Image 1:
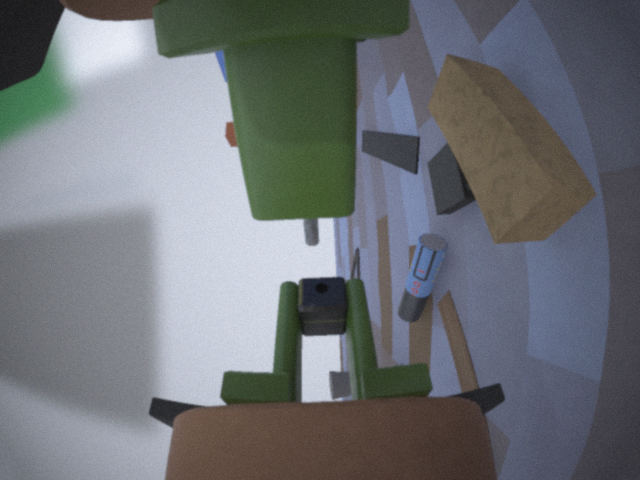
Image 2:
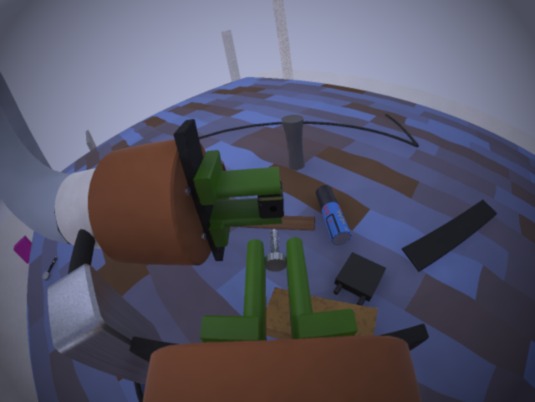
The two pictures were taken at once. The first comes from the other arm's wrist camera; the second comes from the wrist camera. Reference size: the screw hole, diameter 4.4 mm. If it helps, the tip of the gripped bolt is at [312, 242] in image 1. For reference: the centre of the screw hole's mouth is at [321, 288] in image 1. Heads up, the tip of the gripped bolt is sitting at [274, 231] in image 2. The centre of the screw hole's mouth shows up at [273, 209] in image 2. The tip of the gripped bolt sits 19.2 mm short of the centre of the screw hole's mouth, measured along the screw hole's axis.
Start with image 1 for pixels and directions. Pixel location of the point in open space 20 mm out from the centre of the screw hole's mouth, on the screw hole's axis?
[319, 239]

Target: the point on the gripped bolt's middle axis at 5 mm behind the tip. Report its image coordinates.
[311, 227]

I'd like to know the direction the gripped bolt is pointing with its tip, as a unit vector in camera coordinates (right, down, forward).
[0.04, 0.77, 0.64]

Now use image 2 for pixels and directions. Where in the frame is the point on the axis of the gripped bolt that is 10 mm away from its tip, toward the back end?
[274, 247]

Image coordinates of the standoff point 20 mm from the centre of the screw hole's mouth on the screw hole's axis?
[274, 235]

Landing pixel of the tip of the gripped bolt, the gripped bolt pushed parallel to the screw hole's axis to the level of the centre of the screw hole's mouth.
[273, 206]

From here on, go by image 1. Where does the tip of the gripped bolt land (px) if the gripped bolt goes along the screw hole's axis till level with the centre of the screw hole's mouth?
[315, 288]

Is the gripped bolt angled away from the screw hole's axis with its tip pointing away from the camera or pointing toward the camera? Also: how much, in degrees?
0°
